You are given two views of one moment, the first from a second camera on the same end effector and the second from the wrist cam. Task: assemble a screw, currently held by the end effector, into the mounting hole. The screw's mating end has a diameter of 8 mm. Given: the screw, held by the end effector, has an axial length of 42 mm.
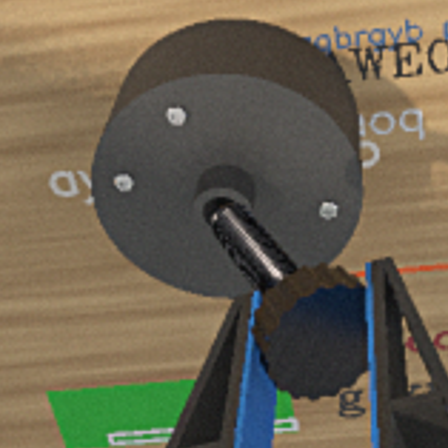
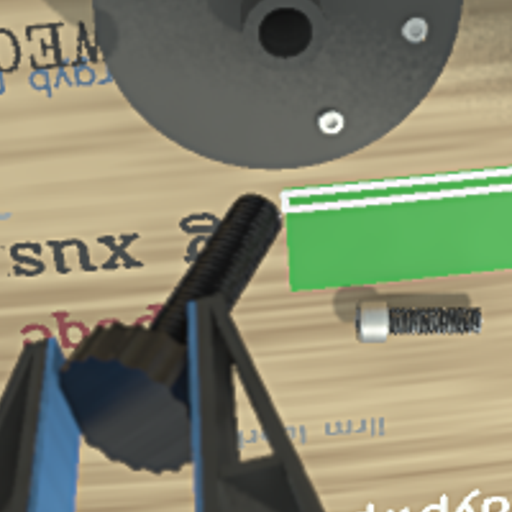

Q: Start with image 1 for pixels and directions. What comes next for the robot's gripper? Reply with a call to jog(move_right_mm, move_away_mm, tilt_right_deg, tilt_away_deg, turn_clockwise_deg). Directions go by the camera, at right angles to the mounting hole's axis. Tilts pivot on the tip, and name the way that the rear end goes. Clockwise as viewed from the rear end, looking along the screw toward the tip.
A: jog(-2.0, 17.8, -23, 14, 0)

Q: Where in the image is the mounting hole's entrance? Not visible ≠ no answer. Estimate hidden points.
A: [222, 213]

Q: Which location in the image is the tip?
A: [231, 221]

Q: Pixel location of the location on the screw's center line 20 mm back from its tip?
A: [271, 273]

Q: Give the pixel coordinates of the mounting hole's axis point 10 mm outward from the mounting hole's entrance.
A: [217, 242]

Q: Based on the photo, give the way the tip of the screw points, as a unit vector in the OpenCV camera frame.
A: [-0.41, -0.31, 0.85]

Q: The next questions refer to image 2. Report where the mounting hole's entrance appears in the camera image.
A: [285, 32]

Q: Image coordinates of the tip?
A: [258, 214]

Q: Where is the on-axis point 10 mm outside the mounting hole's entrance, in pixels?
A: [291, 58]

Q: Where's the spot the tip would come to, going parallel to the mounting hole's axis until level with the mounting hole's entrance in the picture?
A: [248, 131]

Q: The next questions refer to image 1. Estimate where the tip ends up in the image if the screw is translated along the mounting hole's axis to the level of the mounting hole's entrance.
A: [242, 145]

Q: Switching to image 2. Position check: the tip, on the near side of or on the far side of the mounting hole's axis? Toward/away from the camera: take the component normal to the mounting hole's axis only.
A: far side
